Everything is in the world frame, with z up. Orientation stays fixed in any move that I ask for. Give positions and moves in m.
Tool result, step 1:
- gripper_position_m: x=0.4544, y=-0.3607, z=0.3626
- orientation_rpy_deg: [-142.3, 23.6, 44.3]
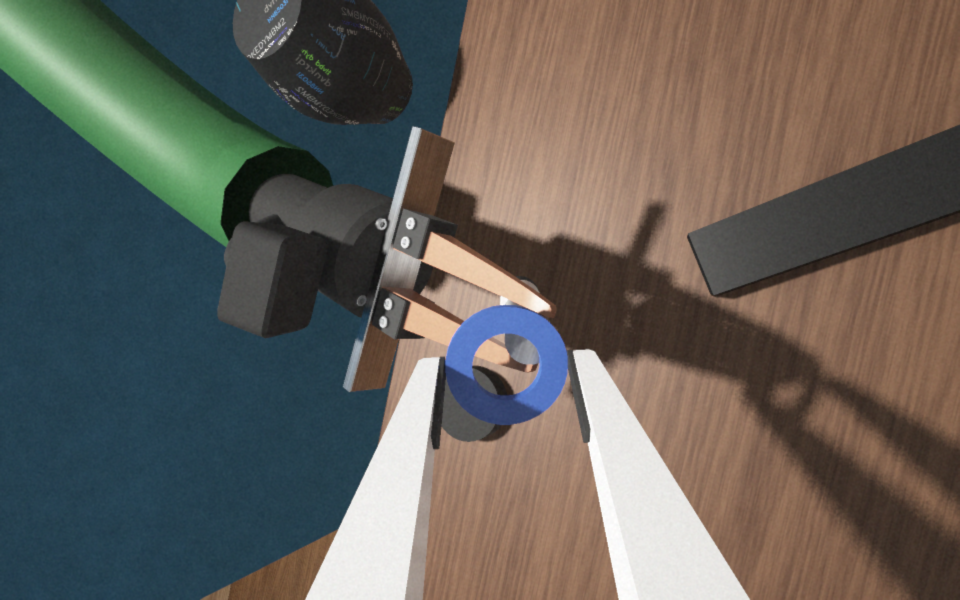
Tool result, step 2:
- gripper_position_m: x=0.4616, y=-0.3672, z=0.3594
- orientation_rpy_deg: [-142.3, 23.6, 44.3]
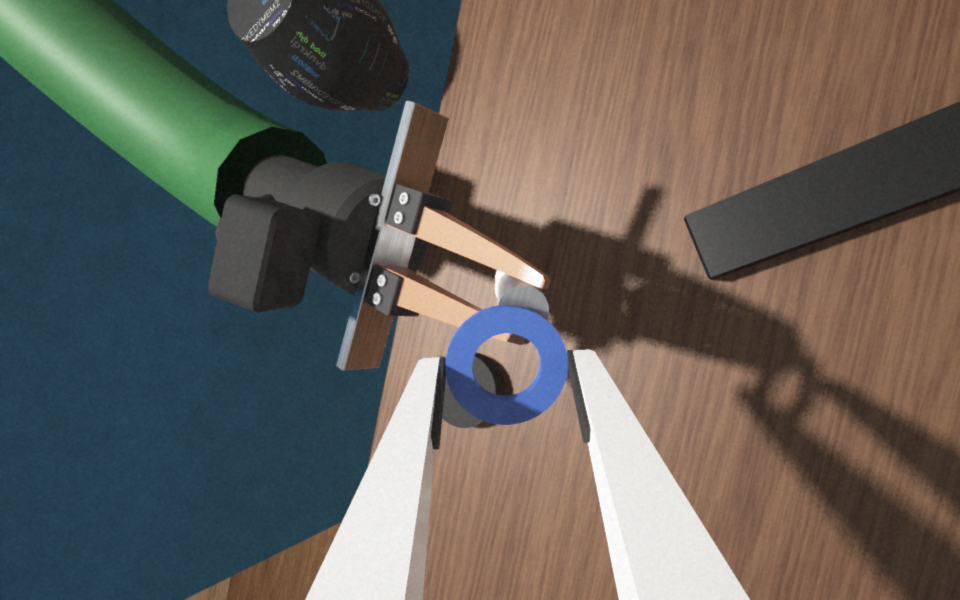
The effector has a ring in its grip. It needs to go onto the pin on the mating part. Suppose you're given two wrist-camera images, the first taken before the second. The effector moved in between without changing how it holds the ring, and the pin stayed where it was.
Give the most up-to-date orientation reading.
[-142.3, 23.6, 44.3]
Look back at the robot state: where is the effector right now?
x=0.4616, y=-0.3672, z=0.3594
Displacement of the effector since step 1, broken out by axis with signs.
x=0.0072, y=-0.0065, z=-0.0032
